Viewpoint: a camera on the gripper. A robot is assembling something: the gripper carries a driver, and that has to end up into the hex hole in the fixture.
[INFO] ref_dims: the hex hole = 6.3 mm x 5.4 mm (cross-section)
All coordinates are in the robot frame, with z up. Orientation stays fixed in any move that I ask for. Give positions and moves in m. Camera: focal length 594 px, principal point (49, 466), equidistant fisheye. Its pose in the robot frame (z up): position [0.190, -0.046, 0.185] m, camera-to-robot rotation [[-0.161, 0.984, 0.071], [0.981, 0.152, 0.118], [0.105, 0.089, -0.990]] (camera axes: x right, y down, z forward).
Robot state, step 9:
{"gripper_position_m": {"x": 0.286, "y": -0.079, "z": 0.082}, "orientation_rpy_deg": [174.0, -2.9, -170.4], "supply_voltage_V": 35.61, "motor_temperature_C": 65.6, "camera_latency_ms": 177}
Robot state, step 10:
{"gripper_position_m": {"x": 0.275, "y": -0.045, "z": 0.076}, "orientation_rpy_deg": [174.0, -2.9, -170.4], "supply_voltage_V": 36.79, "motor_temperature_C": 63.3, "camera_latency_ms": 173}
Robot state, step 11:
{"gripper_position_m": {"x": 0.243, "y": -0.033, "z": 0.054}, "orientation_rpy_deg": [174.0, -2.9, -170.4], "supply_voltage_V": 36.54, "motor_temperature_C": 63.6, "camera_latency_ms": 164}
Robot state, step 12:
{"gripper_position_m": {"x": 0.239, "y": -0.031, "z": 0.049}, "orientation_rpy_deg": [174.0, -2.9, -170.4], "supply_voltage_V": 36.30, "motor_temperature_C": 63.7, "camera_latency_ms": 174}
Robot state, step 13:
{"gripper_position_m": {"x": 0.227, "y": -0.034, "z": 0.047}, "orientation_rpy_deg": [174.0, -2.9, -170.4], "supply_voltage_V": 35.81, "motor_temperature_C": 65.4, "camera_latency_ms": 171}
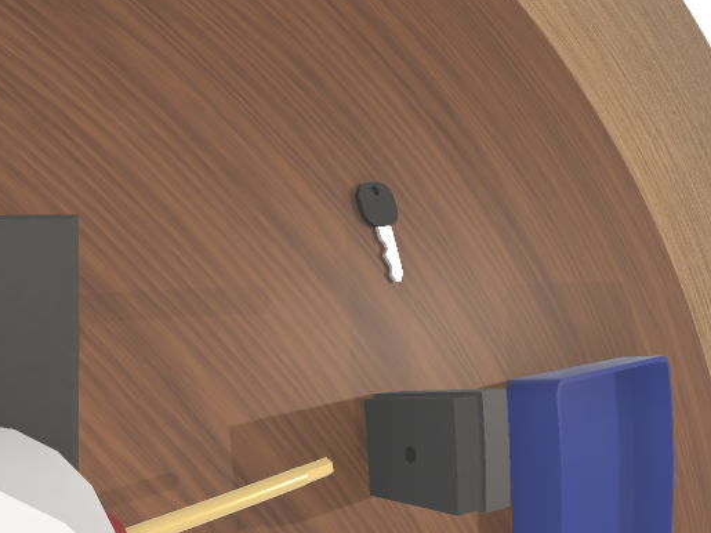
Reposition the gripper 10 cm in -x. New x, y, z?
{"x": 0.127, "y": -0.034, "z": 0.047}
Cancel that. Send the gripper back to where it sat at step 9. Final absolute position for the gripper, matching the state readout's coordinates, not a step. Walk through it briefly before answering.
Now at {"x": 0.227, "y": -0.034, "z": 0.047}
Move by {"x": 0.059, "y": -0.045, "z": 0.035}
x: 0.227 + 0.059 = 0.286
y: -0.034 - 0.045 = -0.079
z: 0.047 + 0.035 = 0.082
Final answer: {"x": 0.286, "y": -0.079, "z": 0.082}
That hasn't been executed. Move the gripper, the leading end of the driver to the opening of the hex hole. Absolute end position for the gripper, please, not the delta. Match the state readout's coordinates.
{"x": 0.218, "y": 0.001, "z": 0.042}
